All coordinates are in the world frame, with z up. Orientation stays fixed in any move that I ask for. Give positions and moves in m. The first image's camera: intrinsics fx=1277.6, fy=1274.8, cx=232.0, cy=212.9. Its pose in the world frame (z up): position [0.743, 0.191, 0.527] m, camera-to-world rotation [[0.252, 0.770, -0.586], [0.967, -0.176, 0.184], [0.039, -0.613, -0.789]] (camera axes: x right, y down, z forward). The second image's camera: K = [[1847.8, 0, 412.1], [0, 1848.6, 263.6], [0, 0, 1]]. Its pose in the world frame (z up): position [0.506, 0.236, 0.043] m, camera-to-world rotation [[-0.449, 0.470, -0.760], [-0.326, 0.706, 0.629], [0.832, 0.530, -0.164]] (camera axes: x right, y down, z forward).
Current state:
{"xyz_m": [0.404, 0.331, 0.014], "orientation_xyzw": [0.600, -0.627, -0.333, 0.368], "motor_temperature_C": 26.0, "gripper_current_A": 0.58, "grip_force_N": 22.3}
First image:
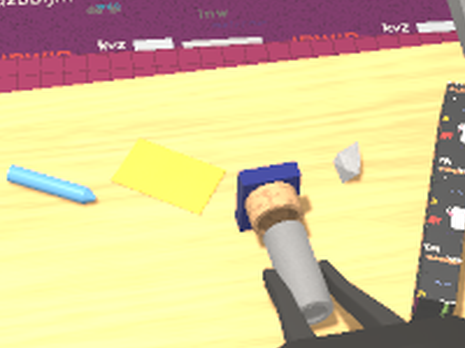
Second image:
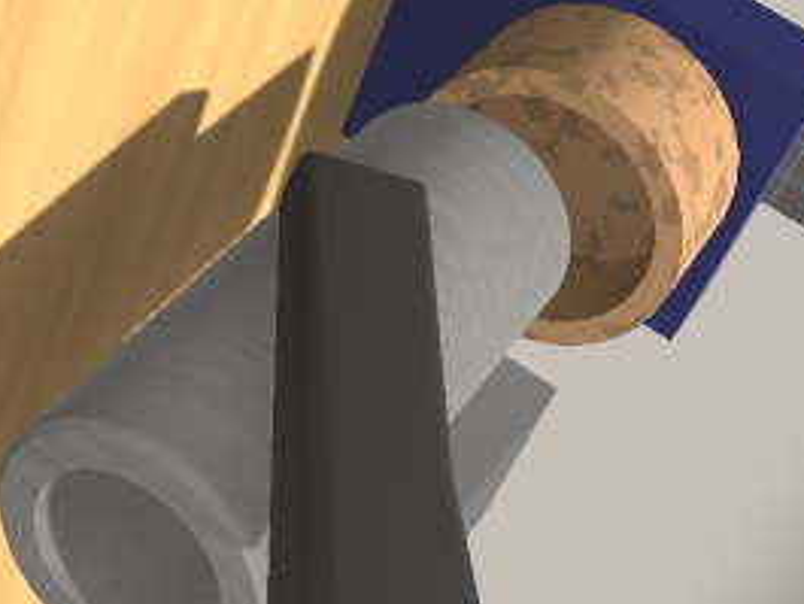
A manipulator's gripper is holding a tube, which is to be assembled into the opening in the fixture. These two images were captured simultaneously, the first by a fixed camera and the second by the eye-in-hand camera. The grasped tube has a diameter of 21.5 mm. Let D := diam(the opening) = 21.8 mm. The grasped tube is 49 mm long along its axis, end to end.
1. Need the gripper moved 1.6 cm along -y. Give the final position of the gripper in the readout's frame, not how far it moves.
[0.404, 0.315, 0.014]
